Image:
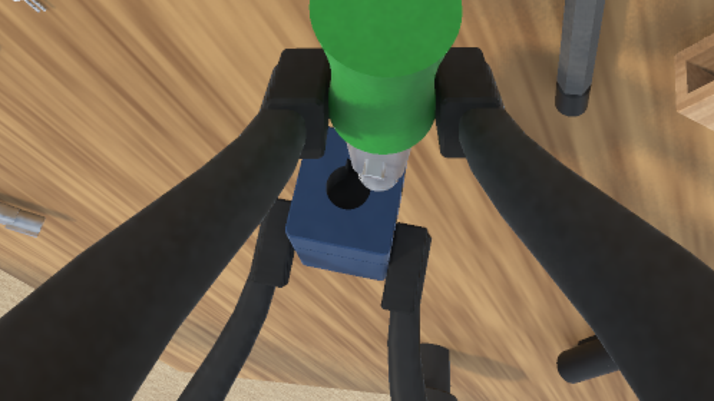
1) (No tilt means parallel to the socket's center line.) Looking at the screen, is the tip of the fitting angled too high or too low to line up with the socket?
Too high
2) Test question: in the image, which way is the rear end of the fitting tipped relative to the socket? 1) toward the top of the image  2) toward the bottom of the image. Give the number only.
2
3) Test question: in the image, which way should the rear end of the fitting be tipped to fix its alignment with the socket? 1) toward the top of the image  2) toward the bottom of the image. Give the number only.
1
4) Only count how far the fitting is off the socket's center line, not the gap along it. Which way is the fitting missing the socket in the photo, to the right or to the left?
It's missing it to the right.
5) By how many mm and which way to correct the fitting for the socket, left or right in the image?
6.5 mm left
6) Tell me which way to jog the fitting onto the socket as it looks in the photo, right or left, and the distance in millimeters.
Left, 6.5 millimeters
